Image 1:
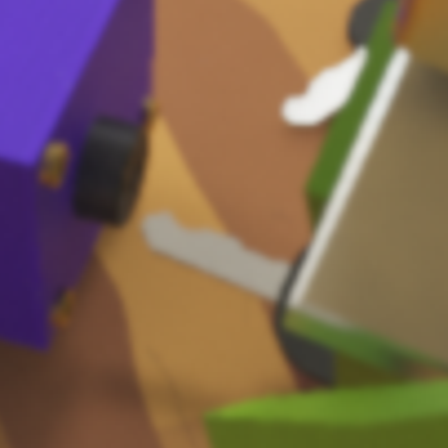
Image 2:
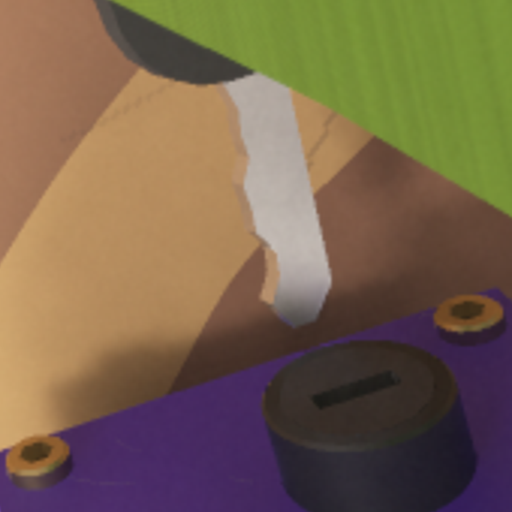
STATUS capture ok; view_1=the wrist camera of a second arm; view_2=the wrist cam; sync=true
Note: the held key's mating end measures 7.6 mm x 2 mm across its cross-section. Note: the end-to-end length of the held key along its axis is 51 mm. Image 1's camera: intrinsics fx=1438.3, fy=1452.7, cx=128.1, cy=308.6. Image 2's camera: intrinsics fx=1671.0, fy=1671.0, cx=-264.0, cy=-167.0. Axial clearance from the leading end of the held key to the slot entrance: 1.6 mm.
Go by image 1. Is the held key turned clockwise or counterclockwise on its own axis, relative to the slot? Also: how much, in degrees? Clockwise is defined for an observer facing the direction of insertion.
Counterclockwise, 16.0°

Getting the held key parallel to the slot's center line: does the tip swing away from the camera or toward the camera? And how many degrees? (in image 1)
Away, 2.0°

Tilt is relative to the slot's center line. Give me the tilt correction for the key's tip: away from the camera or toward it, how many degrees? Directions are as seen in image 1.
Away from the camera, 2.0°

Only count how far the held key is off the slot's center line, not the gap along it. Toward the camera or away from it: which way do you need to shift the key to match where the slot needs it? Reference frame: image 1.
Toward

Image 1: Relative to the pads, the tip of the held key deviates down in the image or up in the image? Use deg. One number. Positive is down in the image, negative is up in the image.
0.0

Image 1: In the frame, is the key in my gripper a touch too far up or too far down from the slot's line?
down

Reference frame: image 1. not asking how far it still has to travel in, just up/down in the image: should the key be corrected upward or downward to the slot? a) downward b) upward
b

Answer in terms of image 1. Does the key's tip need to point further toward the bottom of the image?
Yes
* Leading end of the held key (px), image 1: (144, 223)
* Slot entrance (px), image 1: (135, 178)
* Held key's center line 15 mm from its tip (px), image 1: (226, 258)
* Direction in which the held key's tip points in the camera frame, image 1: [-0.91, -0.39, 0.15]
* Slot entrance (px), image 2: (355, 390)
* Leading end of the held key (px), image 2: (299, 320)
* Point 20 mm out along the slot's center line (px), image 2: (300, 193)
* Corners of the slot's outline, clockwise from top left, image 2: (309, 397), (391, 370), (403, 382), (319, 410)
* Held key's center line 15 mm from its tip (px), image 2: (266, 173)
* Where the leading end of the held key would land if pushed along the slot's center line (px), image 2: (303, 335)
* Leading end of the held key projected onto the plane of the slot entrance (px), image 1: (135, 221)

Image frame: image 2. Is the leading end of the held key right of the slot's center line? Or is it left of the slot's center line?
Left

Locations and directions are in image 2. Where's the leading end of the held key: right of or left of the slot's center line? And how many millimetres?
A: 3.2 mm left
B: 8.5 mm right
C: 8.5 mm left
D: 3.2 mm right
A
